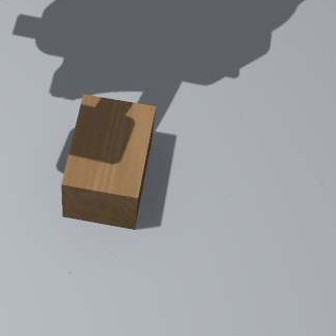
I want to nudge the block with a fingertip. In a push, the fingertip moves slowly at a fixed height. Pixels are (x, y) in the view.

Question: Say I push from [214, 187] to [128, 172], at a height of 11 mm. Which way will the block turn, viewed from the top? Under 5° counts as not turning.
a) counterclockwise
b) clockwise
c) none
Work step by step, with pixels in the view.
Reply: In the view, it goes mostly left.
The center of mass is at [108, 161]. Projected to the push's height, it's at [108, 169].
The push's line passes through the center of mass.
Pushing left, through the center of mass, slides it with almost no turn.
Answer: c
